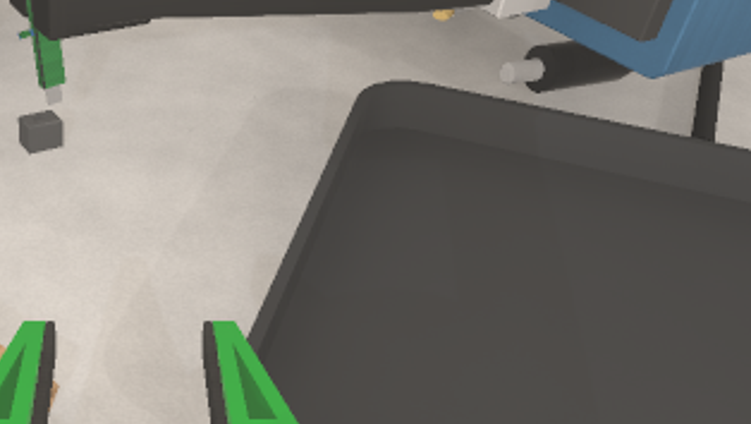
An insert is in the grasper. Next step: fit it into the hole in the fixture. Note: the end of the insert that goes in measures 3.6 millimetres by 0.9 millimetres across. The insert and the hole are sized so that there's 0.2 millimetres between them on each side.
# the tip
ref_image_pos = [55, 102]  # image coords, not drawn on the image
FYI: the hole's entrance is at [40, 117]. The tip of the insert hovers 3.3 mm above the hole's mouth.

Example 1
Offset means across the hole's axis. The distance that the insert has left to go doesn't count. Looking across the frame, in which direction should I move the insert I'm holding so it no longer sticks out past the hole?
To the left.

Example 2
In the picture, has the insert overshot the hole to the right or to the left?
It has overshot to the right.

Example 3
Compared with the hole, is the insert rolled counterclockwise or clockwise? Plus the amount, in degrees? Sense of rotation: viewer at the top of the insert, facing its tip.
Unclear from this view: somewhere between 60.0 deg clockwise and 11.0 deg counterclockwise. A closer look or another angle would help.

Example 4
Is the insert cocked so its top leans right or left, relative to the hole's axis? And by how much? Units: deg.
Left, 7.0 deg

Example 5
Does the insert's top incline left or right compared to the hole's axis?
Left

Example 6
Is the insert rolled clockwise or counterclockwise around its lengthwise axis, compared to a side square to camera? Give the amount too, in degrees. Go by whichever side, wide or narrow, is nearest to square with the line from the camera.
Can't tell exactly from this view: probably between 13.0 deg clockwise and 58.0 deg counterclockwise. I'd look again from closer, or from another side.

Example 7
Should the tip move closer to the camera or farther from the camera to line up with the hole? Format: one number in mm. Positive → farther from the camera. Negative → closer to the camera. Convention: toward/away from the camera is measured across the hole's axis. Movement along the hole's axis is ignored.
-0.8

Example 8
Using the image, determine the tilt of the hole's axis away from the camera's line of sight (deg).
61.9 deg

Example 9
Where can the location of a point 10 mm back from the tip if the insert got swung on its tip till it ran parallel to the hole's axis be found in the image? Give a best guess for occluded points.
[54, 60]

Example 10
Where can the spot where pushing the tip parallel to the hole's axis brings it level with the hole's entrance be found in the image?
[55, 116]
